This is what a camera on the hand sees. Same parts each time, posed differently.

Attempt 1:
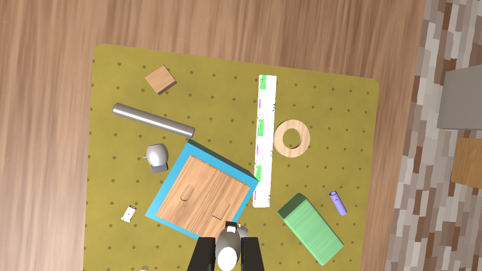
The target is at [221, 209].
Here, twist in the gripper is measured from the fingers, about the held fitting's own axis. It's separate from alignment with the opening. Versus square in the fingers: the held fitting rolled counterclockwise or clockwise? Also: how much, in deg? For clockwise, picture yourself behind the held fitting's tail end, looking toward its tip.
9 degrees clockwise

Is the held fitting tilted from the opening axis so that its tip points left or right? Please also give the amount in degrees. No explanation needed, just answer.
11 degrees right

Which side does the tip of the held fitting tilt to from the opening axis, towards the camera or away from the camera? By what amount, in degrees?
1 degree towards
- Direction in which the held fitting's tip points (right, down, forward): [0.00, -0.12, 0.99]

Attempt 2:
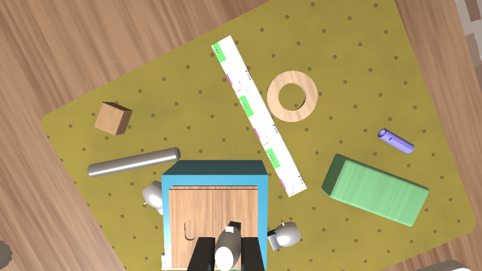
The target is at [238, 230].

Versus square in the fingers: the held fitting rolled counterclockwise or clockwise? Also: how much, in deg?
3 degrees clockwise

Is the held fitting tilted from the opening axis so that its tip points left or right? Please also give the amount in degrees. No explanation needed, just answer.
11 degrees right

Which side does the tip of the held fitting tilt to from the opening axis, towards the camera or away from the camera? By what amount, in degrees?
0 degrees
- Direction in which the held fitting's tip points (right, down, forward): [0.20, -0.12, 0.97]

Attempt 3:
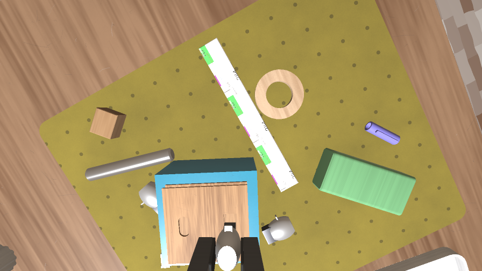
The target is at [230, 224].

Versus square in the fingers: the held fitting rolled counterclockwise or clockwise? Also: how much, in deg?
0 degrees

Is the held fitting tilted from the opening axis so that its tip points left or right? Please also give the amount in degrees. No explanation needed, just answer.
1 degree right

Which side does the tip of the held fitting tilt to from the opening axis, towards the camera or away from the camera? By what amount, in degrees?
2 degrees away
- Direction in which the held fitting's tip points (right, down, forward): [0.01, -0.08, 1.00]

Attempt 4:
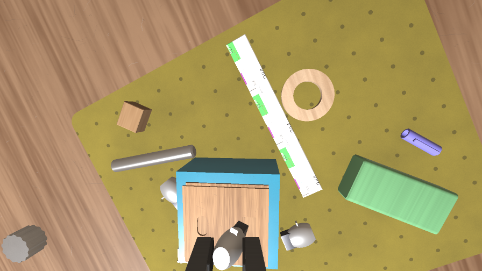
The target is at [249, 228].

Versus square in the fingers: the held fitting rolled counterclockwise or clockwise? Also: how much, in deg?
16 degrees clockwise

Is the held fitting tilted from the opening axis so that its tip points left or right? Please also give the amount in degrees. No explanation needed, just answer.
18 degrees right

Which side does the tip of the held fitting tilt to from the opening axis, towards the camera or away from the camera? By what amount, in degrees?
4 degrees towards
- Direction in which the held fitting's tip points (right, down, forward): [0.40, -0.13, 0.91]

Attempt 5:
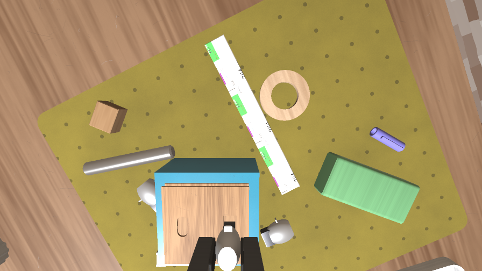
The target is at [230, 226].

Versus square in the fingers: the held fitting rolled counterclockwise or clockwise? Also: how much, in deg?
0 degrees

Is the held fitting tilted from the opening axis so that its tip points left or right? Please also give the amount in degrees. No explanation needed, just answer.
0 degrees

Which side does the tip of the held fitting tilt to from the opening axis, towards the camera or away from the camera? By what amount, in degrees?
0 degrees
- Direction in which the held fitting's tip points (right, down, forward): [0.00, -0.12, 0.99]

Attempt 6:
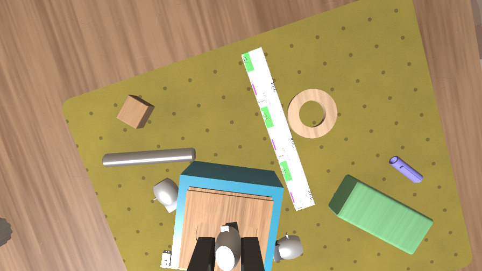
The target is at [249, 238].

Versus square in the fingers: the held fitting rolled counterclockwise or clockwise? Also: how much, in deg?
10 degrees counterclockwise

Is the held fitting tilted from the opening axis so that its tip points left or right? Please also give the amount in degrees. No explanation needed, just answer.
8 degrees right

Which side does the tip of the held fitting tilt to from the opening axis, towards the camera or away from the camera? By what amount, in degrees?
1 degree away
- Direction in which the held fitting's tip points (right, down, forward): [0.14, -0.08, 0.99]
